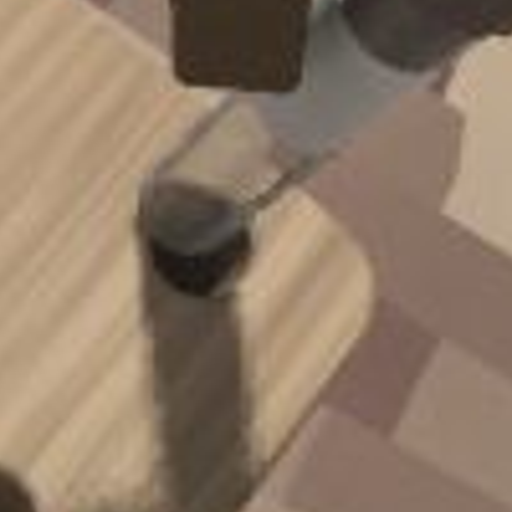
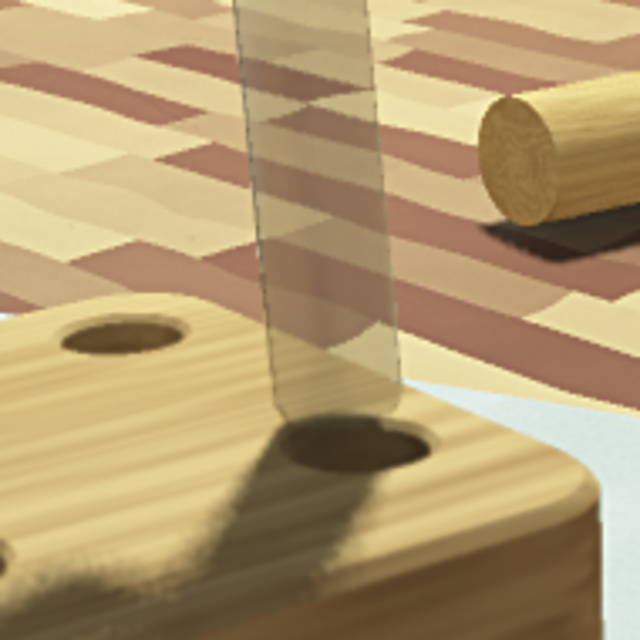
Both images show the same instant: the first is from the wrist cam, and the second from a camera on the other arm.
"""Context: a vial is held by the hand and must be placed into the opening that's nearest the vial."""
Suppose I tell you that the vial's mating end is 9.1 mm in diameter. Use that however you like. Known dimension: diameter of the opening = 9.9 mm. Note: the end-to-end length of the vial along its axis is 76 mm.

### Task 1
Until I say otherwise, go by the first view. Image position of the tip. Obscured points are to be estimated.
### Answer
x=184, y=208
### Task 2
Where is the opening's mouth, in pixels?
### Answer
x=203, y=243
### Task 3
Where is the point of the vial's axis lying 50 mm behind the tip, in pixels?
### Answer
x=375, y=32
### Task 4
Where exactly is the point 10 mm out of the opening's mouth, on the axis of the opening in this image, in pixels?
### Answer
x=238, y=217
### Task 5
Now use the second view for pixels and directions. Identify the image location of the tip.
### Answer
x=339, y=408
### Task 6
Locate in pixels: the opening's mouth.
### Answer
x=359, y=443
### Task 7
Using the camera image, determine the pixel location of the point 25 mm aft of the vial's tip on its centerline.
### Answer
x=305, y=61
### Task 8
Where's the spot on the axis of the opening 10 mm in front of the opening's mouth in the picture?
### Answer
x=354, y=304
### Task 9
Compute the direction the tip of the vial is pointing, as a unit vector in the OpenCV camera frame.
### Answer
[0.10, 0.97, 0.20]
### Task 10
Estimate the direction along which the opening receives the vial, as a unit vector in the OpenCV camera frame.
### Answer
[0.04, 0.98, 0.20]
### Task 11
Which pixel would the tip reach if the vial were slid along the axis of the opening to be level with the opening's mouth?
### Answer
x=340, y=427
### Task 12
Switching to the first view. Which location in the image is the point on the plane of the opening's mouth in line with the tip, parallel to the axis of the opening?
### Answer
x=179, y=212
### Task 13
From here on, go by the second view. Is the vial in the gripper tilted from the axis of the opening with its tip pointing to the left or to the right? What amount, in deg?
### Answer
Right, 3°
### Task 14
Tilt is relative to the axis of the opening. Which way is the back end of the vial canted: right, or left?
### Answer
It's canted left.
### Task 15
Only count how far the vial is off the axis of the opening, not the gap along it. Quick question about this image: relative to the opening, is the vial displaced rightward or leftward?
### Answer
It's displaced leftward.
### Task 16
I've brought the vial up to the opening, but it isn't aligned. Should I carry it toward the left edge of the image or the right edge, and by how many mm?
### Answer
The right edge, 1 mm
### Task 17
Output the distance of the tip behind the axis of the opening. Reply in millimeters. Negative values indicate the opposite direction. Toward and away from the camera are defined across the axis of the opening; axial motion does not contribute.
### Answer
3
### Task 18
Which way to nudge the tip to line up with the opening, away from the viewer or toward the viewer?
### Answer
Toward
